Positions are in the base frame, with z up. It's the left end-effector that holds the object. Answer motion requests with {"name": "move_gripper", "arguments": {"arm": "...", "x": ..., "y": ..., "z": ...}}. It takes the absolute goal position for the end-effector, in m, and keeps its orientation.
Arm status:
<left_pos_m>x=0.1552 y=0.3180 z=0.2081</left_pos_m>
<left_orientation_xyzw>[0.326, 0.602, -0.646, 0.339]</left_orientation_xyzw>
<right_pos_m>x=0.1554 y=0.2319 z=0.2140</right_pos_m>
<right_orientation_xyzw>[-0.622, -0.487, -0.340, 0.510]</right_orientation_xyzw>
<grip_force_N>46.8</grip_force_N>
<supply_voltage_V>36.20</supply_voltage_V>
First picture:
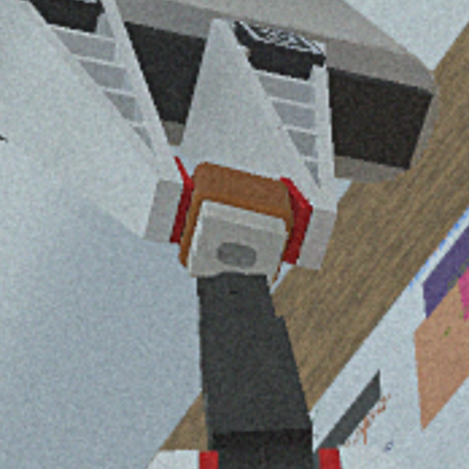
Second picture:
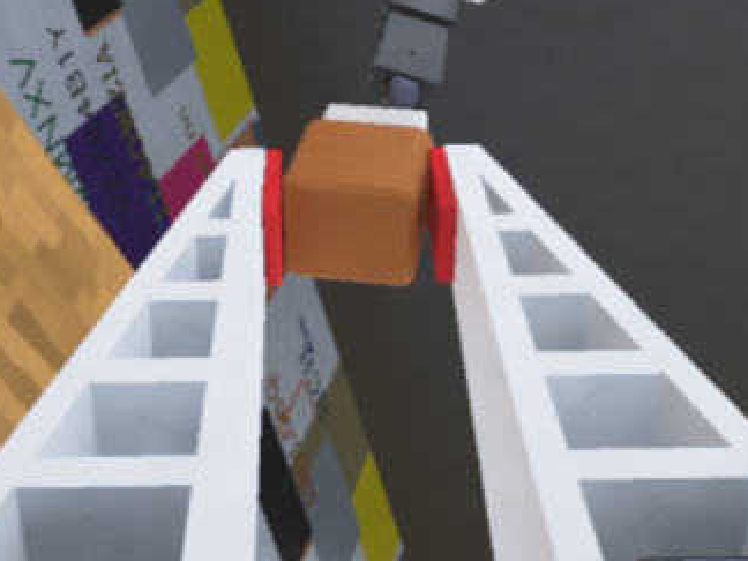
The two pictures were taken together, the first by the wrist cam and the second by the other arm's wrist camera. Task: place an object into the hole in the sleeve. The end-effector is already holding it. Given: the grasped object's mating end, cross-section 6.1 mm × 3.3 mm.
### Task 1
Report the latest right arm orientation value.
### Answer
[-0.622, -0.487, -0.340, 0.510]
